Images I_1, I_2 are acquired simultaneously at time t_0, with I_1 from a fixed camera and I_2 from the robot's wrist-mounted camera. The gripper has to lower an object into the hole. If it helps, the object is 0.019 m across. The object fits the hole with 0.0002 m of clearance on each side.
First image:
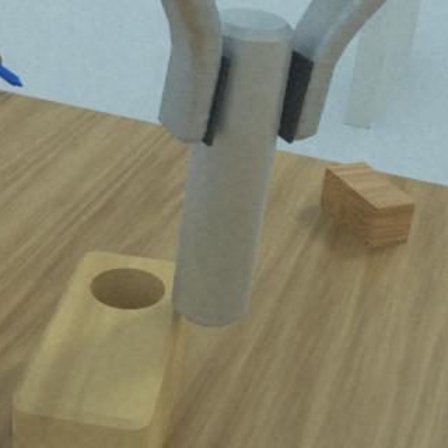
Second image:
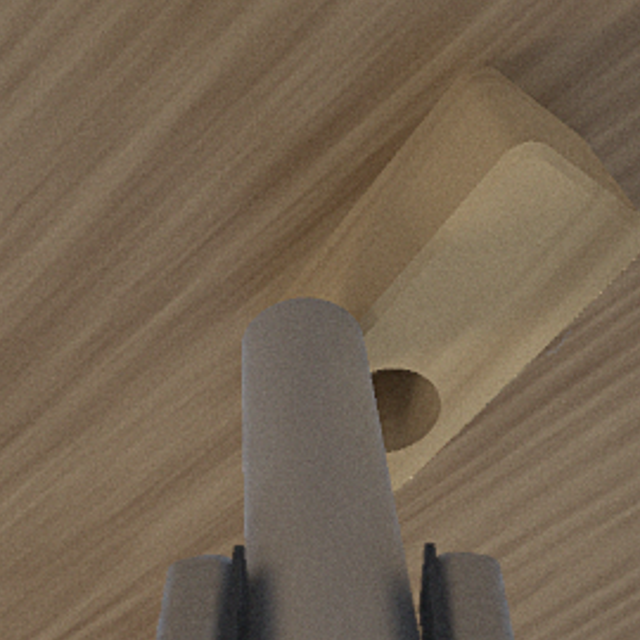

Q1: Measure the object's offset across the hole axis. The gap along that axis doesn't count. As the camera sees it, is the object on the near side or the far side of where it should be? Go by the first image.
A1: the near side
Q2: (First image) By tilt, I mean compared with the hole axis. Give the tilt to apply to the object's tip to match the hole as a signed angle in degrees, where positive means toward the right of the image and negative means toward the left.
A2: +2°
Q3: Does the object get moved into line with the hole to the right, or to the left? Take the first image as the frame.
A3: left
